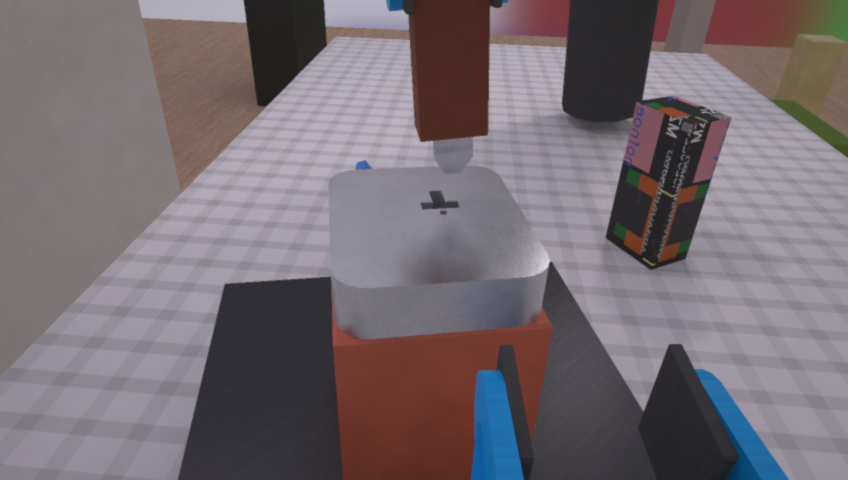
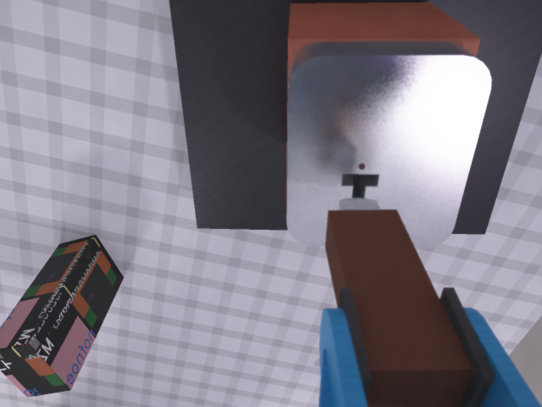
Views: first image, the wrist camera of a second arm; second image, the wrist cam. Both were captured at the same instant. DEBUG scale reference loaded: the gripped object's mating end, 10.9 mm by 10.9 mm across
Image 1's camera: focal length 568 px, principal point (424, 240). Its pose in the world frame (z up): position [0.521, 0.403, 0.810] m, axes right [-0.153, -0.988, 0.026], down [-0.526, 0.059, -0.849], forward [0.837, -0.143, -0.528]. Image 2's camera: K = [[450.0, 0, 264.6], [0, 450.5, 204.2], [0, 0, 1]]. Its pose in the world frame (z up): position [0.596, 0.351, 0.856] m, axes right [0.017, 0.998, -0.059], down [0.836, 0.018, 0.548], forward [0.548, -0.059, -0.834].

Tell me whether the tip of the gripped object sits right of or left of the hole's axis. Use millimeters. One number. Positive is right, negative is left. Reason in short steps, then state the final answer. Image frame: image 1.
Tip at (451, 169), hole at (438, 199)
Gap along the axis ≈ 10.1 mm
Pushed straight in, it lands at (449, 199)
Its miss has a component of 11.3 px right
Scale that way ≈ 3.24 px/mm
Offset = 11.3 / 3.24 = 3.5 mm
Final answer: +3.5
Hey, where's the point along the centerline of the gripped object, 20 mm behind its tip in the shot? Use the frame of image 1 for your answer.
(449, 105)
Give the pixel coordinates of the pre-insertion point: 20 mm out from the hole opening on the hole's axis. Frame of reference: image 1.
(441, 138)
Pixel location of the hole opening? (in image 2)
(359, 189)
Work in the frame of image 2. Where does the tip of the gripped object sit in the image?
(352, 204)
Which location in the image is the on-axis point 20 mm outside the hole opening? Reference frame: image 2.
(367, 225)
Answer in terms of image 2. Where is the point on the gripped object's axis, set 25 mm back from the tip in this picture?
(369, 256)
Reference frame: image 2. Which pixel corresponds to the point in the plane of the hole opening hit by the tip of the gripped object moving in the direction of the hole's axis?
(348, 187)
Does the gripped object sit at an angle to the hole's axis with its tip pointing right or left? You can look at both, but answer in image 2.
Left
